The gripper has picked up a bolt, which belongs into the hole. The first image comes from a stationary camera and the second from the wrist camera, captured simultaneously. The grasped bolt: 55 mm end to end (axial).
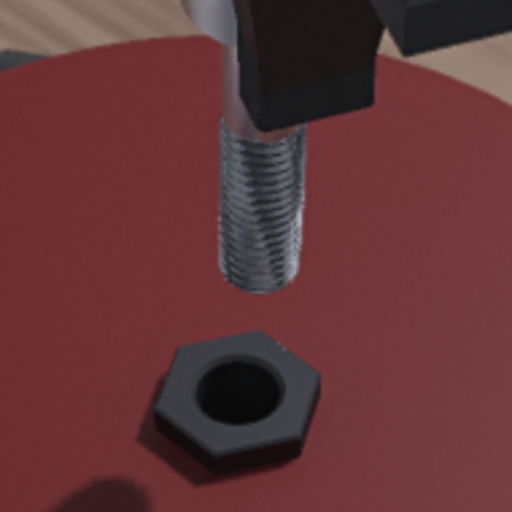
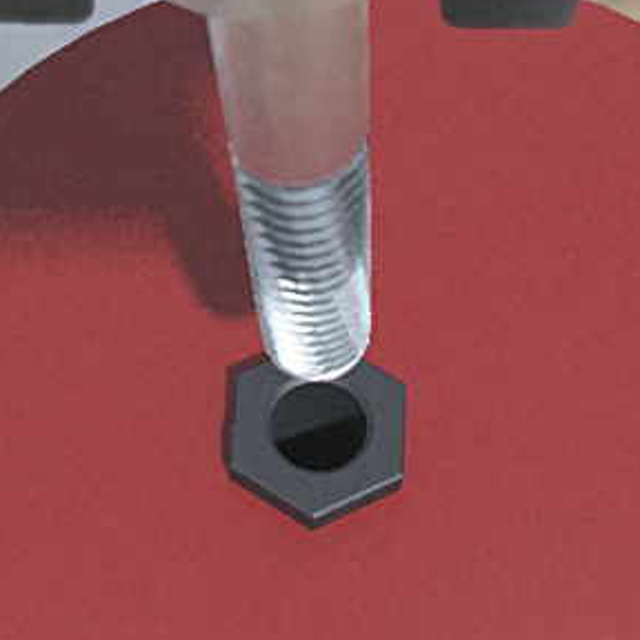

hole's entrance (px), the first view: (237, 389)
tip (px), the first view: (259, 265)
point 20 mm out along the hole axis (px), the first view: (235, 283)
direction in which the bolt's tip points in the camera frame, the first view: [-0.01, 0.57, 0.83]
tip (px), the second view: (316, 335)
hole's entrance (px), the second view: (318, 423)
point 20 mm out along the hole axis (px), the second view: (328, 330)
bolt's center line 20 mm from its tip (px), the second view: (304, 196)
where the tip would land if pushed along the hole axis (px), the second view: (307, 444)
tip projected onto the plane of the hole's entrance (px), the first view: (260, 391)

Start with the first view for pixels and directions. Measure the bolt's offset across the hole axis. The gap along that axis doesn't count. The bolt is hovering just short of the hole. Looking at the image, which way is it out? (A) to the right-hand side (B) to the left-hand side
A

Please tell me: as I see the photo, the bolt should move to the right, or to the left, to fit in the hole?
To the left

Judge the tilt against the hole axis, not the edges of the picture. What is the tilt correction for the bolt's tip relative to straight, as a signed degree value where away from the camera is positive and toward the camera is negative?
-5°

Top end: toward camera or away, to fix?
away

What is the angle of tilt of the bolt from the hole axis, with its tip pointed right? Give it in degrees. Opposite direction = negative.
-1

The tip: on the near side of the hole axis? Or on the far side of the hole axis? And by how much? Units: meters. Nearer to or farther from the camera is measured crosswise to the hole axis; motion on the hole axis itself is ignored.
0.0005 m to the near side

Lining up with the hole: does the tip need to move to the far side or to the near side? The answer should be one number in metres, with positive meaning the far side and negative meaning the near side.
0.0005
